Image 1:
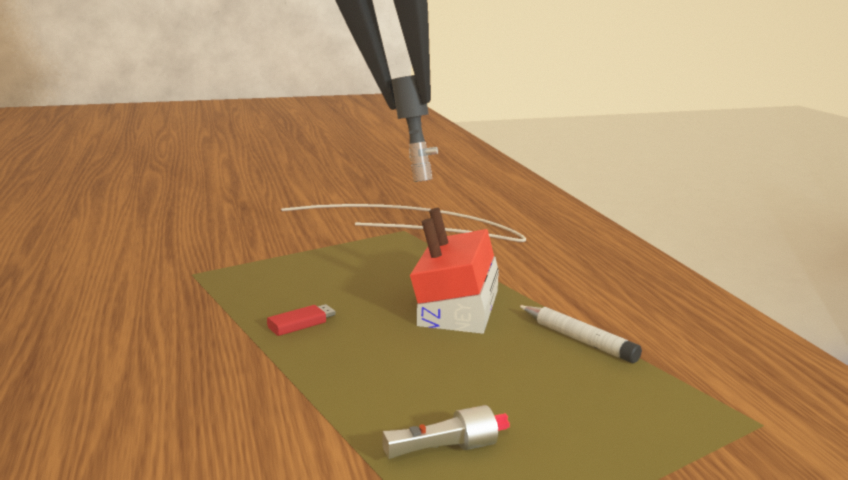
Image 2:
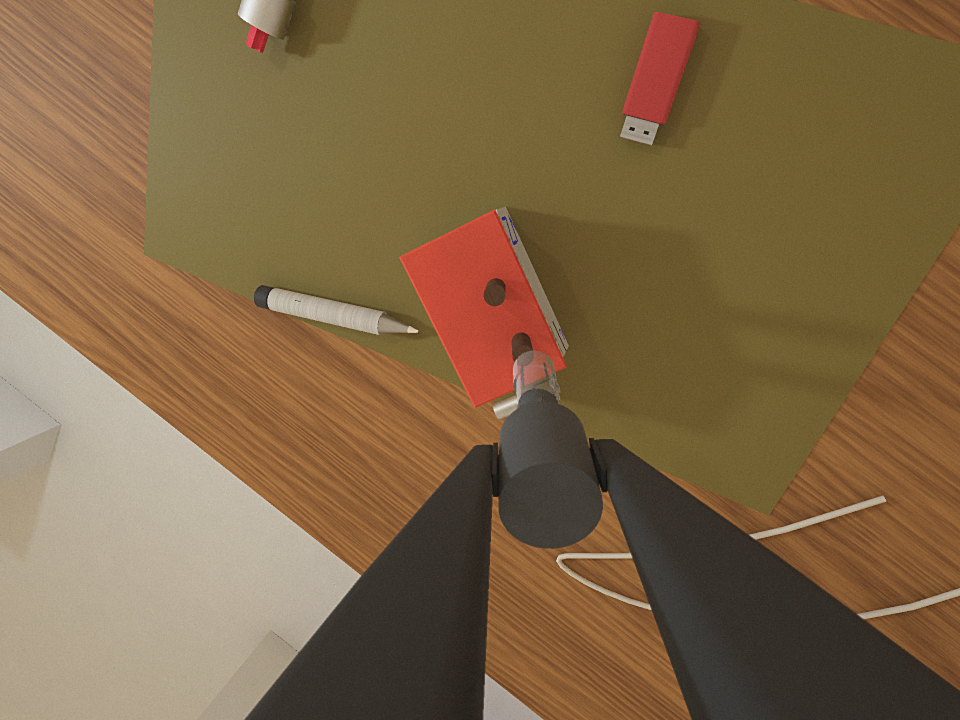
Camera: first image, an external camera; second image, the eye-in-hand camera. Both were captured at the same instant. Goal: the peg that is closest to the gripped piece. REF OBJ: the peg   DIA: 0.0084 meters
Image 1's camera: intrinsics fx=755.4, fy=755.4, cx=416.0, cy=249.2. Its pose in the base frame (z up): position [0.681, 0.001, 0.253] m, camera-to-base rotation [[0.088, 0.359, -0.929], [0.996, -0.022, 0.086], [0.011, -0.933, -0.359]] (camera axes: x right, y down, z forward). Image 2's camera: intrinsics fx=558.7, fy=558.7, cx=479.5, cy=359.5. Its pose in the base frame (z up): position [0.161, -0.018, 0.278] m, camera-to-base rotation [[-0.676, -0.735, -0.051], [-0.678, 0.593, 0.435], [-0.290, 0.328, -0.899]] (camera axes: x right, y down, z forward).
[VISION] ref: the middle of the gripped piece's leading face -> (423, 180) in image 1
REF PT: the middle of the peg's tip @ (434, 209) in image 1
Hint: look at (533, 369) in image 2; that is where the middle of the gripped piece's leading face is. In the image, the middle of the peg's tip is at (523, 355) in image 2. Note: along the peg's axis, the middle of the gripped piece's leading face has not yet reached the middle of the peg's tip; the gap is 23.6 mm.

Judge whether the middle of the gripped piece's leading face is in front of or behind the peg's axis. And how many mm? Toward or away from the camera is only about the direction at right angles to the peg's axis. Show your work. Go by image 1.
Image 1: leading end at (423, 180), peg at (434, 209)
Image 2: leading end at (533, 369), peg at (523, 355)
Let g be the gap along the axis, d the offset away from image 1's camera, and s the offset to the right in image 1
s ≈ -2.5 mm
In image 1 it looks 23.3 mm out along the axis: 0.97 g + 0.25 d = 23.3
In image 2 it looks 5.2 mm out along the axis: 0.22 g + 0.82 d + 0.53 s = 5.2
Solving: g = 23.6 mm, d = 1.6 mm
=> Behind, 1.6 mm

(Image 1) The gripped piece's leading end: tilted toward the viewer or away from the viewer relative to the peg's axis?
Toward
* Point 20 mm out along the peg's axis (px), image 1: (427, 184)
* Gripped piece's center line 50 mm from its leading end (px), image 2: (542, 444)
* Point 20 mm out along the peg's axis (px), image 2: (524, 367)
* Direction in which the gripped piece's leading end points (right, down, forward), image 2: [0.04, -0.38, 0.92]
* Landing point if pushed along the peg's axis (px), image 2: (530, 354)
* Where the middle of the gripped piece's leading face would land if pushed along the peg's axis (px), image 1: (430, 209)
